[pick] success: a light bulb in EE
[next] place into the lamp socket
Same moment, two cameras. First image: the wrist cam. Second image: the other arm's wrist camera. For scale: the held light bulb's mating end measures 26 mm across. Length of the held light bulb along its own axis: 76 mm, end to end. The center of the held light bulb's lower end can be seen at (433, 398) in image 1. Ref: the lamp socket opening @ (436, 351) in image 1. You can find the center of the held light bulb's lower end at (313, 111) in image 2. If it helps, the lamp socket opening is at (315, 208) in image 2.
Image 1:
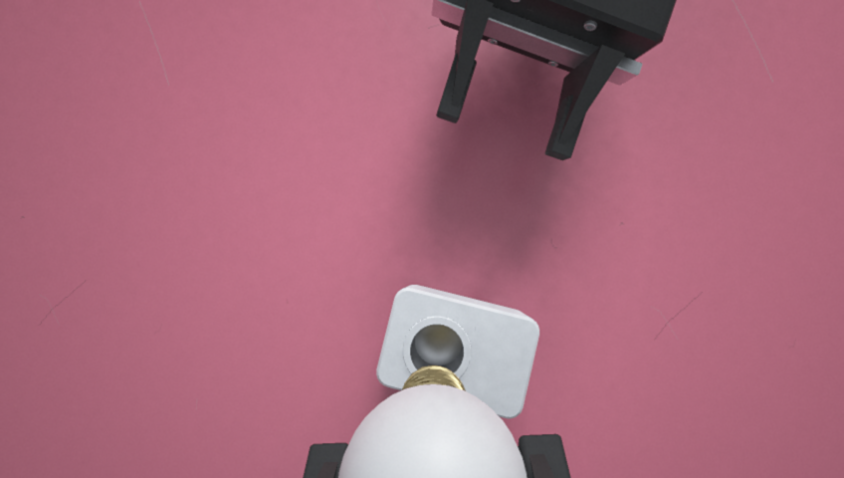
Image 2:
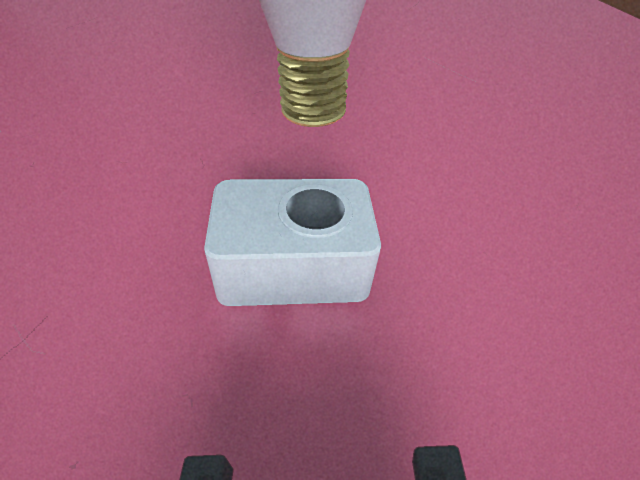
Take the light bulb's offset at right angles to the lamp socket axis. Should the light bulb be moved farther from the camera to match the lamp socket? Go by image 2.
No

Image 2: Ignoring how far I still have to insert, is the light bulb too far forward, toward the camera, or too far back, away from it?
It's too far back.

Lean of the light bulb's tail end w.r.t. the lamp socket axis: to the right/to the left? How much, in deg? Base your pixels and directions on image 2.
3 deg left

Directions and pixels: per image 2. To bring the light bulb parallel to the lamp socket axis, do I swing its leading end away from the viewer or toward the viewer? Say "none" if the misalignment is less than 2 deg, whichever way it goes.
none

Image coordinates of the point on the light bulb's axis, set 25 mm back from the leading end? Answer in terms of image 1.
(433, 428)

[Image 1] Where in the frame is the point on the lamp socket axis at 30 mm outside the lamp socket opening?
(434, 367)

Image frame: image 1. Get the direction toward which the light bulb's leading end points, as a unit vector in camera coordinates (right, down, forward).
[0.00, 0.04, 1.00]

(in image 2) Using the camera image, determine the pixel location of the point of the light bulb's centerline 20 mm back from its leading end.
(313, 59)

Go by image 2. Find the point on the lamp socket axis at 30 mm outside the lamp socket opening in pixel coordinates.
(318, 154)

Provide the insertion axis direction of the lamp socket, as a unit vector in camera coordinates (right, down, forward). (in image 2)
[-0.05, 0.67, 0.74]

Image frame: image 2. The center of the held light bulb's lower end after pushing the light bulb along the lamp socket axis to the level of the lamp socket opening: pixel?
(310, 197)

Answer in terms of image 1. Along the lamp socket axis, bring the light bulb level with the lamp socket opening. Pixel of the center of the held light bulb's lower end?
(437, 367)
